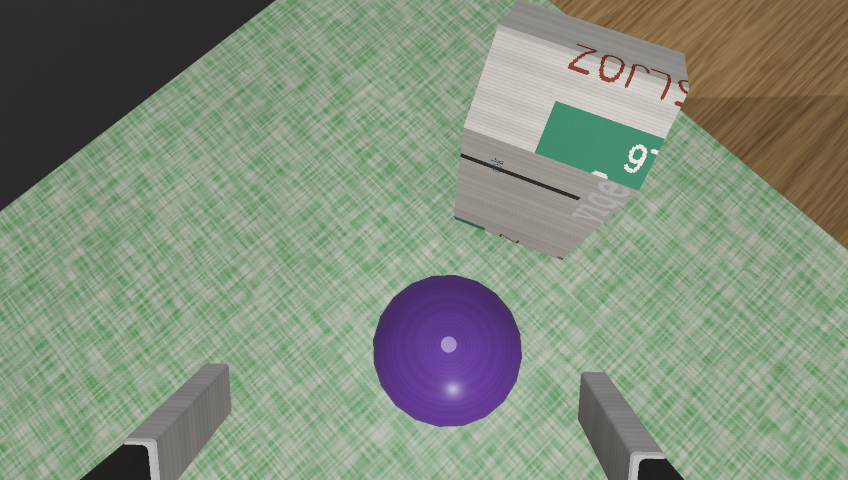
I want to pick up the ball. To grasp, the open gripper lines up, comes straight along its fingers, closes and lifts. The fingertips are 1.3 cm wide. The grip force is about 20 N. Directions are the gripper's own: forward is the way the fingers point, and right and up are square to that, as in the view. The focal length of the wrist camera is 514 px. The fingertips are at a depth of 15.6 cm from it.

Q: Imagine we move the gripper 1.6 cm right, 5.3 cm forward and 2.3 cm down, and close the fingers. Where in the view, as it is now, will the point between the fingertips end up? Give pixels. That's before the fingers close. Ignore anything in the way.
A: (451, 383)

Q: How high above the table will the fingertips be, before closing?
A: 3.5 cm

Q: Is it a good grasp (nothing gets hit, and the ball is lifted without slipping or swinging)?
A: Yes.
